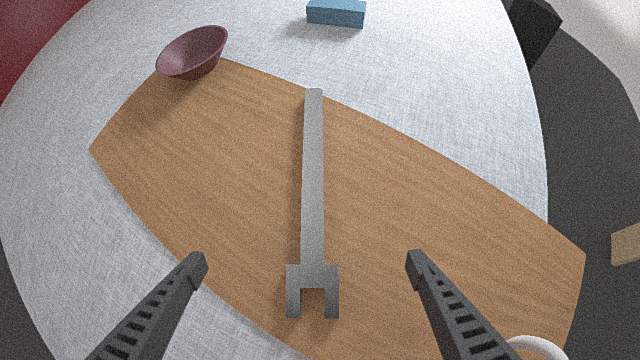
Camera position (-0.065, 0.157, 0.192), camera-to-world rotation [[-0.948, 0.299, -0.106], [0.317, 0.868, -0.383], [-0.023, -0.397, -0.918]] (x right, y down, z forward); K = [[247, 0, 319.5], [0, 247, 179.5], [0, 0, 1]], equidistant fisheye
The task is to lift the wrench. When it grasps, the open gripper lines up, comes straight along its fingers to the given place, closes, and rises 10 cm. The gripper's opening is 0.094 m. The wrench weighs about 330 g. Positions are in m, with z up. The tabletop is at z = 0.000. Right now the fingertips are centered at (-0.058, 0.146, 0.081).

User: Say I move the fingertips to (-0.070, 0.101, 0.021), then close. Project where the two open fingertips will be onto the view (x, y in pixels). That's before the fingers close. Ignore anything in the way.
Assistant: (245, 204) and (371, 201)

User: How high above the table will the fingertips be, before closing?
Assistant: 0.021 m

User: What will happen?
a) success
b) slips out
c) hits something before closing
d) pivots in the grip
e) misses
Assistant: e

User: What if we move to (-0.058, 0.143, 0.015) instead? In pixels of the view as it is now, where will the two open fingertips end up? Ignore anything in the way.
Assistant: (246, 265) and (376, 263)

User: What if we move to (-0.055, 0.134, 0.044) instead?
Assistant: (225, 247) and (376, 246)
